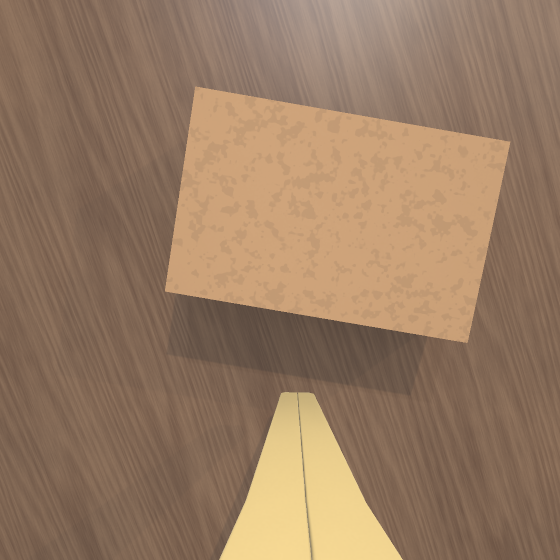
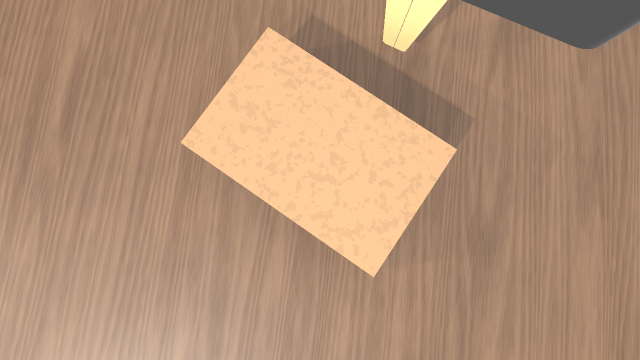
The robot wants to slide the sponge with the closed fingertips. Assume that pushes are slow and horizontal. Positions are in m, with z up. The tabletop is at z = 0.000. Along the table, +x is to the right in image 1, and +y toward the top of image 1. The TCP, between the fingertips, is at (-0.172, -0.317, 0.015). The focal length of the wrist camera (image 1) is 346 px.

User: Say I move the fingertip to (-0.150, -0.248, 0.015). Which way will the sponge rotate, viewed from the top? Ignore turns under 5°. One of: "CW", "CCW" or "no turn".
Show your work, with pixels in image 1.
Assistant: The push goes from (297, 397) to (356, 214).
In image 1, it goes mostly up.
The center of mass is at (328, 222).
The push's line passes right of the center of mass.
Pushing up, right of the center of mass, turns it counterclockwise.
Answer: CCW

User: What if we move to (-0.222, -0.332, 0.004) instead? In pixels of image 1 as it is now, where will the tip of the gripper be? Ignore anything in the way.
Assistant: (174, 422)

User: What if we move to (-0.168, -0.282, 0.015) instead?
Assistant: (307, 307)

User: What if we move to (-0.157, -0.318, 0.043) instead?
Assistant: (349, 442)

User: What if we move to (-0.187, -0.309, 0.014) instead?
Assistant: (257, 378)
